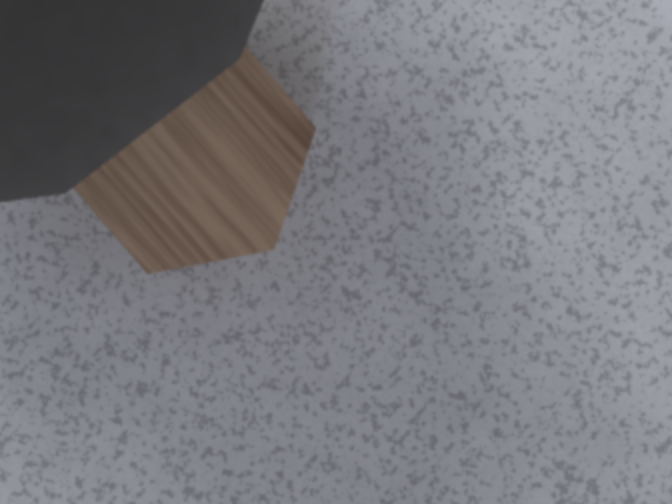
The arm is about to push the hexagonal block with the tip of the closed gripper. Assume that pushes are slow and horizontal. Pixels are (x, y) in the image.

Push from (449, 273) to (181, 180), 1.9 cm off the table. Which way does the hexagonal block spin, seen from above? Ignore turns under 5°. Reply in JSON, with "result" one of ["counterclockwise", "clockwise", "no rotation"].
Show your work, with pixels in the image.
In the image, it goes mostly left.
The center of mass is at (189, 153).
The push's line passes below the center of mass.
Pushing left, below the center of mass, turns it clockwise.
Answer: {"result": "clockwise"}
